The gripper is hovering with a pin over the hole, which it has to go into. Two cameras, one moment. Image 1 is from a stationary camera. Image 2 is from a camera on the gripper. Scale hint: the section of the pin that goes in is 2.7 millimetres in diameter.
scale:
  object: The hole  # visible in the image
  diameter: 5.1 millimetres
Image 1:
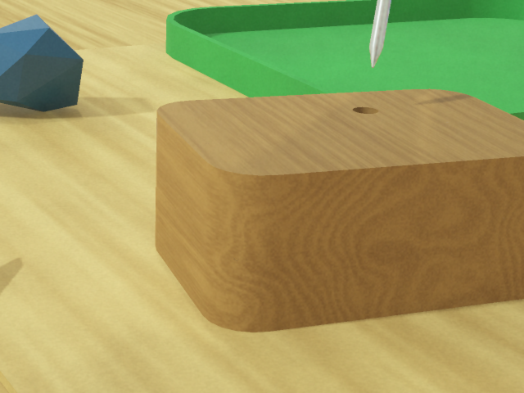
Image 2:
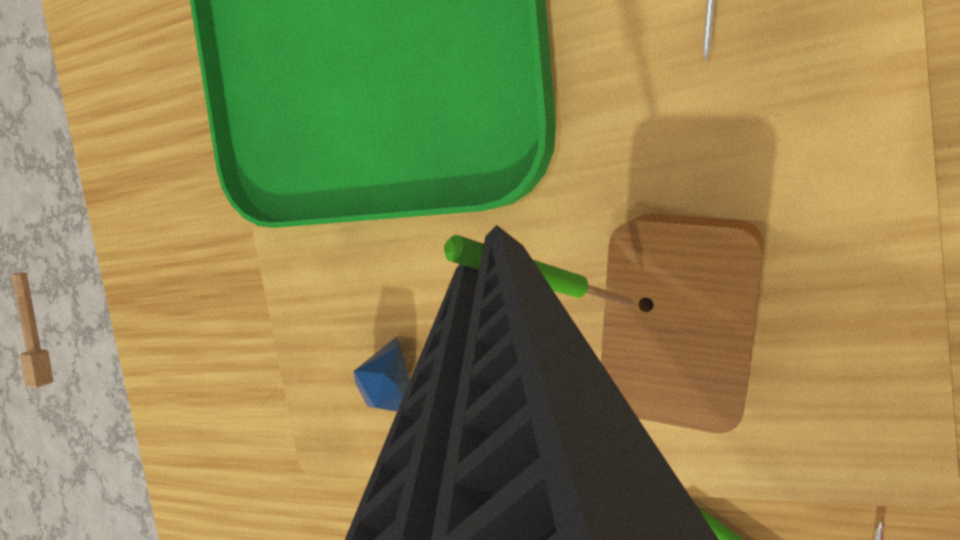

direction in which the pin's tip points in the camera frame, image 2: [0.72, 0.20, 0.66]
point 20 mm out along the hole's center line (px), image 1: (373, 7)
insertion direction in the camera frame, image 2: [0.41, -0.17, 0.90]
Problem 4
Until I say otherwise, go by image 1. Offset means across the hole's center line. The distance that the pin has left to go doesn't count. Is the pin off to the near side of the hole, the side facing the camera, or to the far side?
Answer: far
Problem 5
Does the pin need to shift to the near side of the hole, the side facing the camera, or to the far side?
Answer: near
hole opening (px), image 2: (646, 304)
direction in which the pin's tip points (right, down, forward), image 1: [-0.18, 0.96, -0.19]
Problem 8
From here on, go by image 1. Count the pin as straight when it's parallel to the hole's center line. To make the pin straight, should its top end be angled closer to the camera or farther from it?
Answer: It should be angled closer to the camera.
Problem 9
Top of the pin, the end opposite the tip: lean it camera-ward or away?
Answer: Camera-ward
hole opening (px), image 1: (365, 110)
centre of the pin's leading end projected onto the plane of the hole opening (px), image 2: (640, 298)
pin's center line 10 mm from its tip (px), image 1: (381, 19)
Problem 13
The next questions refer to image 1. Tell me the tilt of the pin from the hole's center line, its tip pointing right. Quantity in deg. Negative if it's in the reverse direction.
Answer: -5
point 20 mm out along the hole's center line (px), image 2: (633, 318)
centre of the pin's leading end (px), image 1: (372, 67)
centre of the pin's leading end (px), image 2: (635, 303)
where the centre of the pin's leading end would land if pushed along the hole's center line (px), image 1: (369, 107)
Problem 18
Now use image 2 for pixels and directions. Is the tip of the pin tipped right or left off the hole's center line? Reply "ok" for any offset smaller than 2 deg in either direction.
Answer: right
